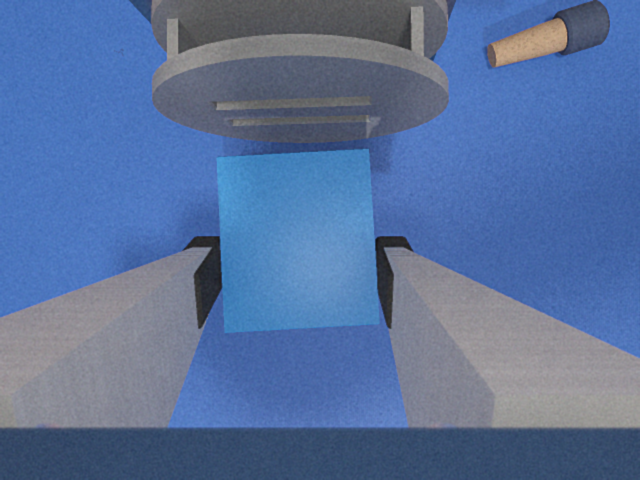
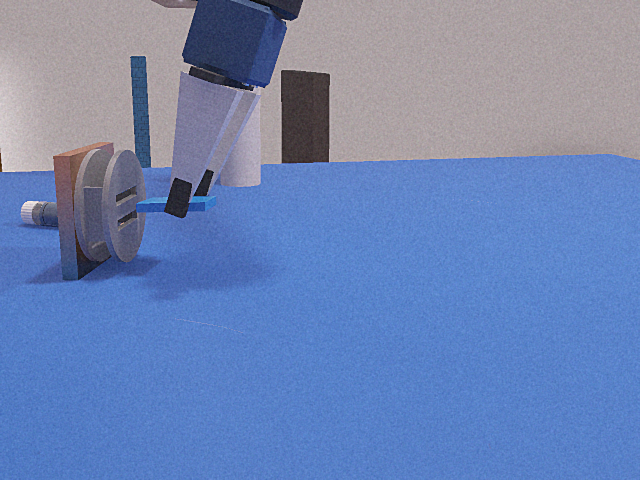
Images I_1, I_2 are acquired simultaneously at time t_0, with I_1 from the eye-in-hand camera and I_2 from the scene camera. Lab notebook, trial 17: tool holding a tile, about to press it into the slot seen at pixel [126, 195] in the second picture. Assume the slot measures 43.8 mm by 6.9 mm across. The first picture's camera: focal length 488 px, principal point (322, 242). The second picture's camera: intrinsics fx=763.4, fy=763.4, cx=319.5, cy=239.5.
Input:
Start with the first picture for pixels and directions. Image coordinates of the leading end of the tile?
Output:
(293, 155)

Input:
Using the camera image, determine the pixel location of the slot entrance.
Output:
(290, 103)

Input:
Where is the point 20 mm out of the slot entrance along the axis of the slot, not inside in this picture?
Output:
(291, 175)

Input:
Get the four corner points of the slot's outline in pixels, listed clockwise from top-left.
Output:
(209, 102), (369, 96), (369, 104), (216, 109)

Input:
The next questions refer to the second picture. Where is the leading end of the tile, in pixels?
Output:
(144, 204)

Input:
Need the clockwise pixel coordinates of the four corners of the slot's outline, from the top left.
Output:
(116, 196), (136, 185), (136, 194), (116, 205)

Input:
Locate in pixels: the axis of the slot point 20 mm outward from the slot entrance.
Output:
(153, 195)

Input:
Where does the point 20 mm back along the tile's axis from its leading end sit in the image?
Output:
(171, 204)

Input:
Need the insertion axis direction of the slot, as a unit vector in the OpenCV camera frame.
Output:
[-1.00, -0.03, 0.09]

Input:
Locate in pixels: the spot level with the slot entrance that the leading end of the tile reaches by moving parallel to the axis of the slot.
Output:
(127, 204)

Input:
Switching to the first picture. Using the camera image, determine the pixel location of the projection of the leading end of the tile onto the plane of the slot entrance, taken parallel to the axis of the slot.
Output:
(293, 110)

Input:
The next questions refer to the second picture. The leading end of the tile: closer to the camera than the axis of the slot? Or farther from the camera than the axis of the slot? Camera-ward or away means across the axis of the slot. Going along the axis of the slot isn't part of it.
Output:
farther

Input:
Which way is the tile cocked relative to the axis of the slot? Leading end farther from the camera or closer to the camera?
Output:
closer

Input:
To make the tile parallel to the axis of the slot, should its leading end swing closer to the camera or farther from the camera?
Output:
farther

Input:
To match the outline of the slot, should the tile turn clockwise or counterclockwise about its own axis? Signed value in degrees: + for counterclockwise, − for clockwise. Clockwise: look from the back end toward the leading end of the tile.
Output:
5

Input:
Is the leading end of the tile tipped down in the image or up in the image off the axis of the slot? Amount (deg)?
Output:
2° down

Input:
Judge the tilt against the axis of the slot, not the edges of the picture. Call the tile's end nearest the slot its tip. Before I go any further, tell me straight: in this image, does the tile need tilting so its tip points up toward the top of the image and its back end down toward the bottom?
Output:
Yes

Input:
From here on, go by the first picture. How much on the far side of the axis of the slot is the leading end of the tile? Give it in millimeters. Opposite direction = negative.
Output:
6.7

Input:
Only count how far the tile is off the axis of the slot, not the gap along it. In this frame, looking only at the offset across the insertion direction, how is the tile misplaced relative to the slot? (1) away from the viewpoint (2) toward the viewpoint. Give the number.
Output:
1

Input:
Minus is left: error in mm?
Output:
0.7 mm
